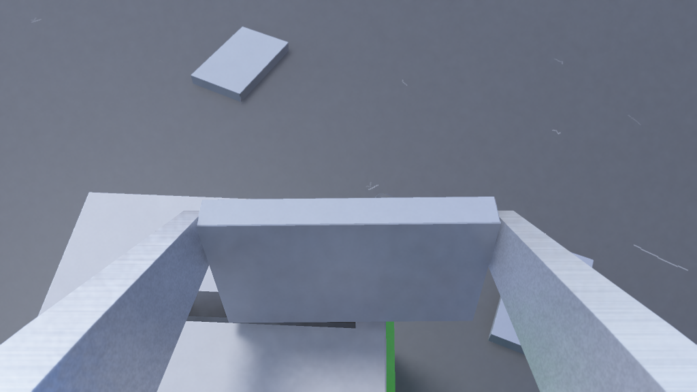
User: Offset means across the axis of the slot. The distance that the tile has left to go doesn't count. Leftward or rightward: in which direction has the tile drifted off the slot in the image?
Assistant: Rightward
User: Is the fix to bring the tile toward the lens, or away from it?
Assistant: Away from the lens, 7.3 mm.
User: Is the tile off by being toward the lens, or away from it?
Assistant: Toward the lens, 7.3 mm.
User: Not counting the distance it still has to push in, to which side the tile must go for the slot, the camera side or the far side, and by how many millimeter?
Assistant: To the far side, 7.3 mm.
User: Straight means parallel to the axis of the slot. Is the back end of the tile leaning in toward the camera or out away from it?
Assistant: away
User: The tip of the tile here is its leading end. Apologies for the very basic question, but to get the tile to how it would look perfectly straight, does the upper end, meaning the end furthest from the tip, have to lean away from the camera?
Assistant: No
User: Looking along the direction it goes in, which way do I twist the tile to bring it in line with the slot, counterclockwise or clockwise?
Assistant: Twist it 2° clockwise.
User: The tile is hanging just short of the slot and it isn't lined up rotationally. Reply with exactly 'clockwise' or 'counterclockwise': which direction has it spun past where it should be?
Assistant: counterclockwise
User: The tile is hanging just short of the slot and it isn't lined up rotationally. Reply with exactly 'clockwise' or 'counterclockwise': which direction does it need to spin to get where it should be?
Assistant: clockwise
